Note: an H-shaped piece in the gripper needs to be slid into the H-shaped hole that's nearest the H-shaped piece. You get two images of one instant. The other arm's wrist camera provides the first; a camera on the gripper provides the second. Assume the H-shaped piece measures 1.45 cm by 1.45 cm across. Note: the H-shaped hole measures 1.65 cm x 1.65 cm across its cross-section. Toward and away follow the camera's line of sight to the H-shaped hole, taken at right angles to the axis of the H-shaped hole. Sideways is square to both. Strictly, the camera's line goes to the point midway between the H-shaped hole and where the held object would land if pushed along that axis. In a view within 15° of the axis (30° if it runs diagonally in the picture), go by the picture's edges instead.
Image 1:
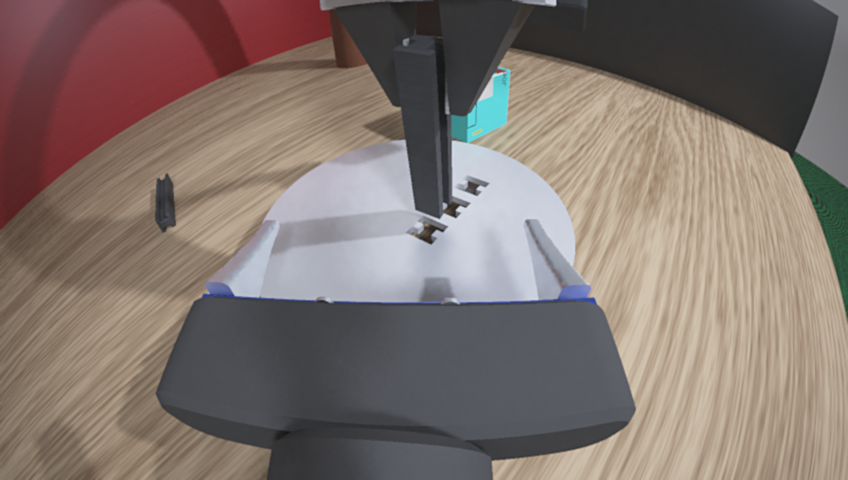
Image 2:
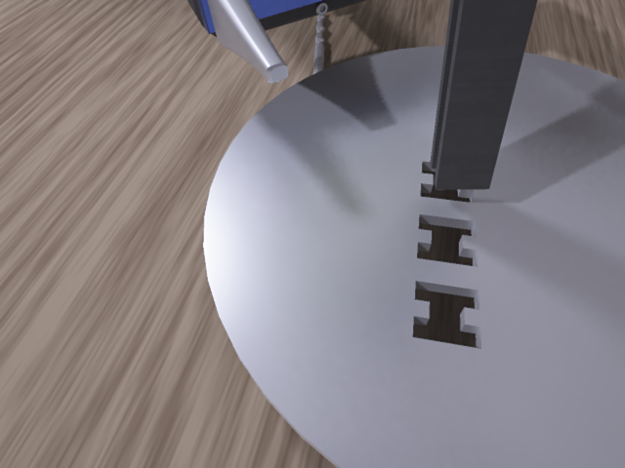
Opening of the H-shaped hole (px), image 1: (427, 229)
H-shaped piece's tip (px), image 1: (434, 205)
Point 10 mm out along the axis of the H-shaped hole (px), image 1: (426, 215)
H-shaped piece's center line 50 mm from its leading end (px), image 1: (428, 129)
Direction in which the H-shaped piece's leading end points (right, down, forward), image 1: [0.07, 0.57, 0.82]
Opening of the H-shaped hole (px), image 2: (447, 181)
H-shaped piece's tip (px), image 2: (457, 176)
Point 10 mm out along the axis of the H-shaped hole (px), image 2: (454, 158)
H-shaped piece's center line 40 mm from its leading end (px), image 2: (484, 32)
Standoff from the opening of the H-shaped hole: 10.2 mm
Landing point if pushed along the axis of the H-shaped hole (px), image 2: (449, 199)
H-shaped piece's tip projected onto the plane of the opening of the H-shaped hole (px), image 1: (434, 220)
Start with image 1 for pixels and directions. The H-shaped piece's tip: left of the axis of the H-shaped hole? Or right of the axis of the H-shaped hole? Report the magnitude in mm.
Right, 4.1 mm
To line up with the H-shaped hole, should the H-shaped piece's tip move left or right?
Left
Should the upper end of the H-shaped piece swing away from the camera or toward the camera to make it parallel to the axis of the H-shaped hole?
Away
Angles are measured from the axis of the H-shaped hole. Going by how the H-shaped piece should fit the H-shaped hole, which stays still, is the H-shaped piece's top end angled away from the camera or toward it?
The top end is angled 11 degrees toward the camera.
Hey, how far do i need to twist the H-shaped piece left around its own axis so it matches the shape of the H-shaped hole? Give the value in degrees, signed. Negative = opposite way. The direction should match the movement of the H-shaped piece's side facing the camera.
6
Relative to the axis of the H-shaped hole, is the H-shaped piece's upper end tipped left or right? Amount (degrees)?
Left, 2°
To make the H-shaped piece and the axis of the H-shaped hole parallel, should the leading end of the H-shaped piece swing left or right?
Left
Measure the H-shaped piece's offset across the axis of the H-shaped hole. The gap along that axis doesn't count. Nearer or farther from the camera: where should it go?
nearer
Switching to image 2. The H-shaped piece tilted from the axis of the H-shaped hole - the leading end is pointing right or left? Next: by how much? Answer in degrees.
Right, 7°
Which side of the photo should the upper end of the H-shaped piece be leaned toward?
The right.
